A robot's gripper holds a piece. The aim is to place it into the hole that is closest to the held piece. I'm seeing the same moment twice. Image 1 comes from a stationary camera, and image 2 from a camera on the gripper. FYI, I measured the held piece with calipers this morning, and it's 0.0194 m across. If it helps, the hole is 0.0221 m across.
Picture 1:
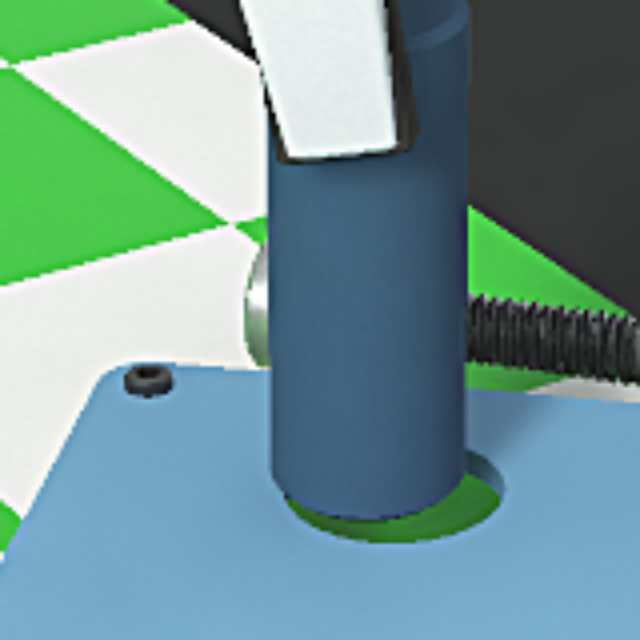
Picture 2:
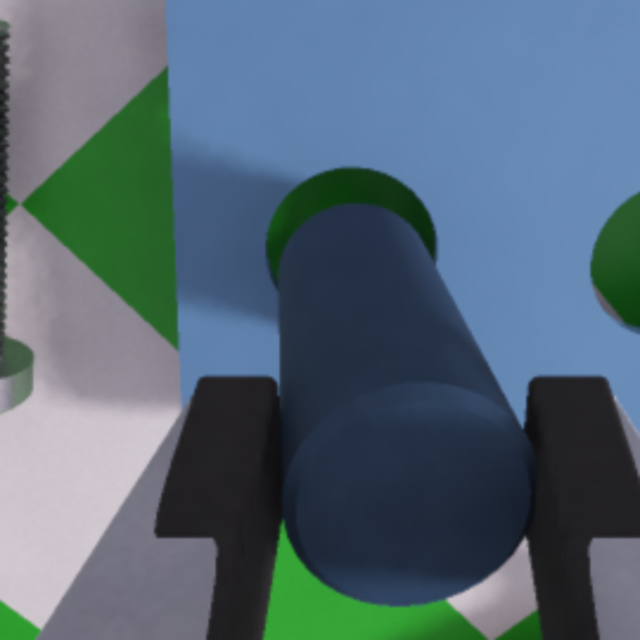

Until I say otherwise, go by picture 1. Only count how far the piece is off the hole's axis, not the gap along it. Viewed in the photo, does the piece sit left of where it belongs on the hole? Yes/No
Yes
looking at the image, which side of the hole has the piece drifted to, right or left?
left
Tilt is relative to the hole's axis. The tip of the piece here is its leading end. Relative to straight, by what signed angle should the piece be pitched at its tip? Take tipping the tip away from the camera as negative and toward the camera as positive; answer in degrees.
+3°
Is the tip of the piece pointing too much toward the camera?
No
